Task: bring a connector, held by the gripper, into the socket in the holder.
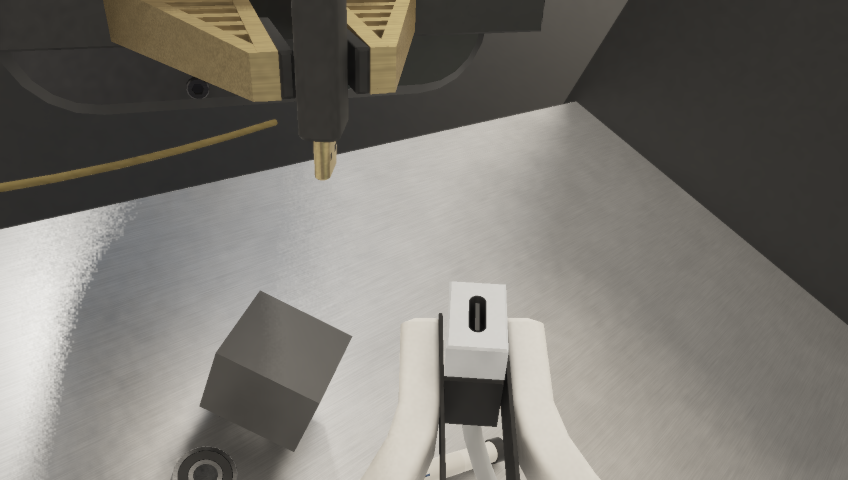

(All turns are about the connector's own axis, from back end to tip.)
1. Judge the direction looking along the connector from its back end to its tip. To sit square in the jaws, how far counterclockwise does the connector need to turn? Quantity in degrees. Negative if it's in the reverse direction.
23
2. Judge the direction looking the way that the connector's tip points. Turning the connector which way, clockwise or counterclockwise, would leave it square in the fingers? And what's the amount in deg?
counterclockwise, 23°
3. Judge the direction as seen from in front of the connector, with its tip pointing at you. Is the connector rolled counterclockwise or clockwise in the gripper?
counterclockwise
